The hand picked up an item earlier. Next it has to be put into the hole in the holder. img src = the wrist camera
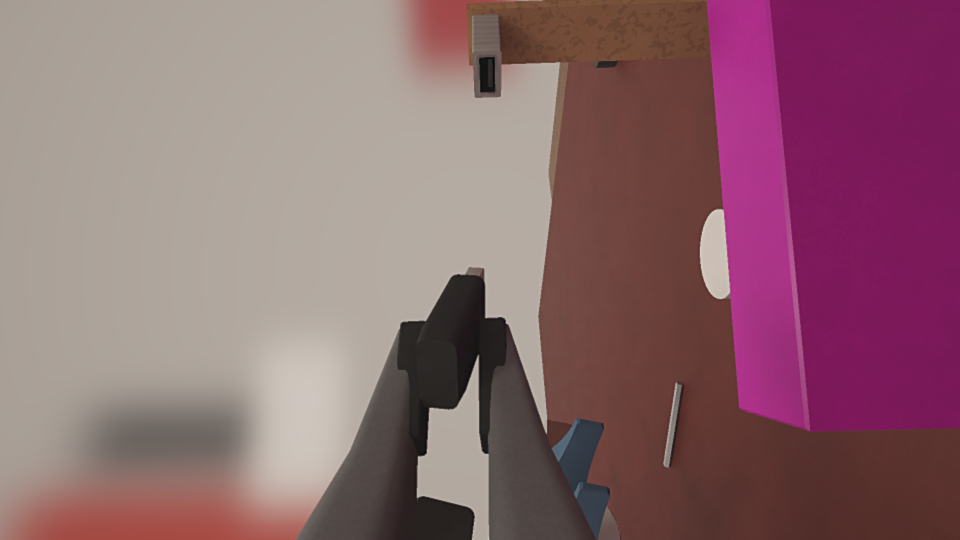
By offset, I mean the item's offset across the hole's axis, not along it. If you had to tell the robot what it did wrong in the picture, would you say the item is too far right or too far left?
I'd say it's too far left.

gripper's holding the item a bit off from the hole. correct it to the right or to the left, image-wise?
to the right

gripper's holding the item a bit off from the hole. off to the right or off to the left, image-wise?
to the left

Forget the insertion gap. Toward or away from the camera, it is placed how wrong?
Too far away from the camera

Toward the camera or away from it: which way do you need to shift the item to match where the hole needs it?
Toward

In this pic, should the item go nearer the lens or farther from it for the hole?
Nearer

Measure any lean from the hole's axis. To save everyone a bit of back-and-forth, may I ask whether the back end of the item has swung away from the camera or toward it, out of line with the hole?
Toward

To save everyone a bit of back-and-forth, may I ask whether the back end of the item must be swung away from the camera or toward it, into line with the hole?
Away

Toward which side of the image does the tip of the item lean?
Right

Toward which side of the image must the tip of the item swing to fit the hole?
Left

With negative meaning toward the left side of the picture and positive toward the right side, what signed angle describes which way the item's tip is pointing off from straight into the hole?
+10.4°
